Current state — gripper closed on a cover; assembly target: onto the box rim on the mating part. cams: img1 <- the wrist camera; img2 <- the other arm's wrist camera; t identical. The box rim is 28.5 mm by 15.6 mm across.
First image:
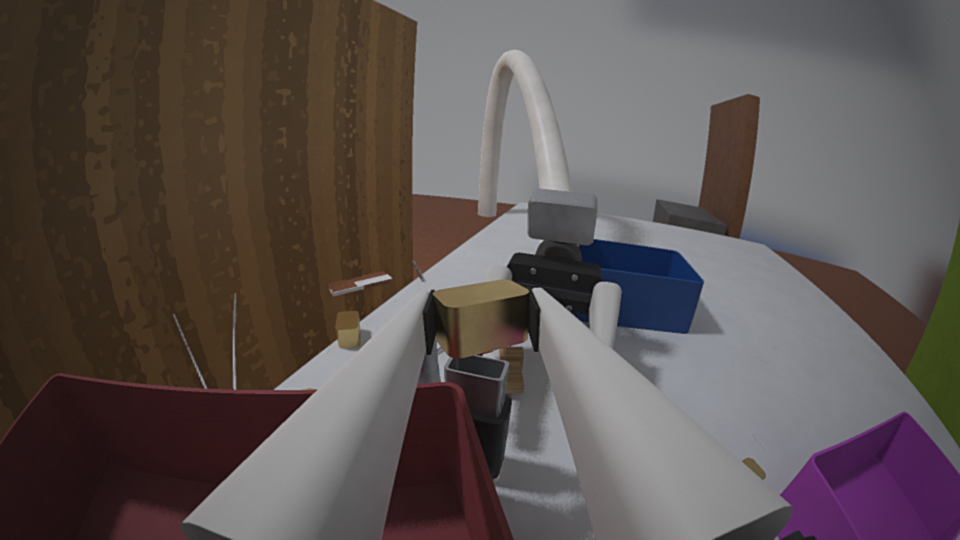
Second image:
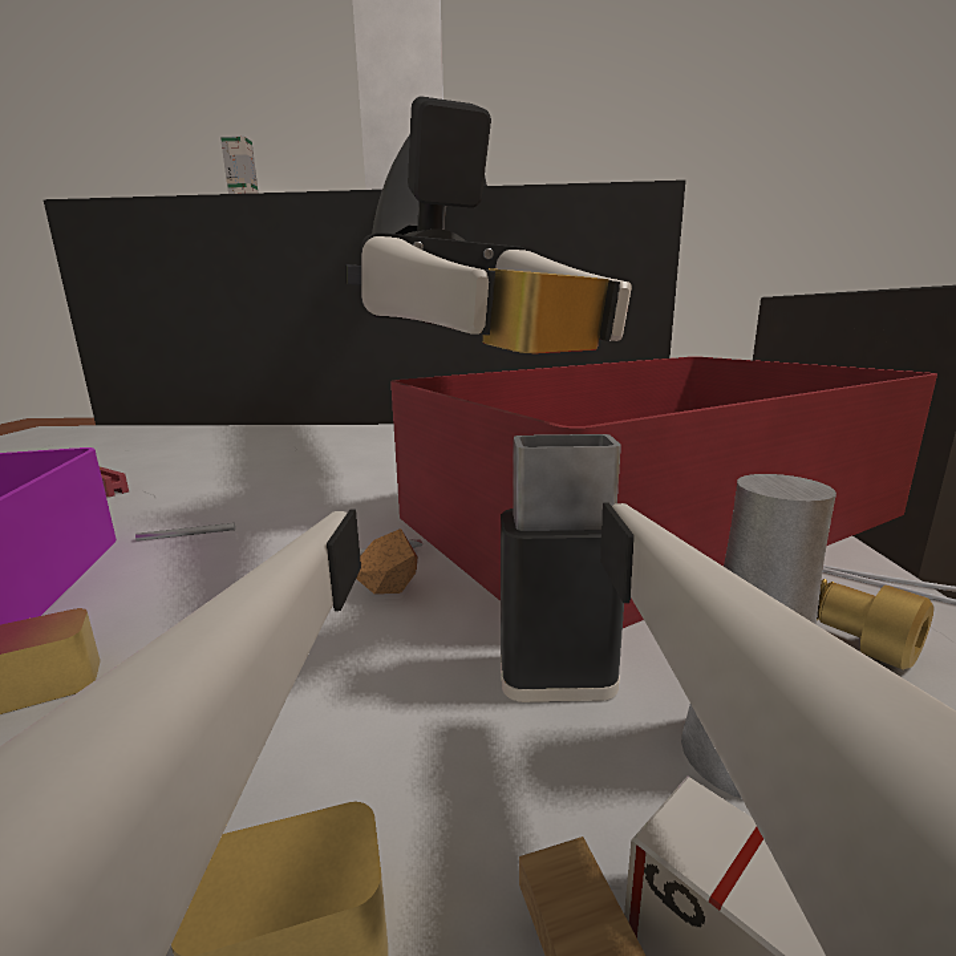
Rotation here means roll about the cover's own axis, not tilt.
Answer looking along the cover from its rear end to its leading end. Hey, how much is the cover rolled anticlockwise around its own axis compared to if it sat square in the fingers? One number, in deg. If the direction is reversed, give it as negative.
24

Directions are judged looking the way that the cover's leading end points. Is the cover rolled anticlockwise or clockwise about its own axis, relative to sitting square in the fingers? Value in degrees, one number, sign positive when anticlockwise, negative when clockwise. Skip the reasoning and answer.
24
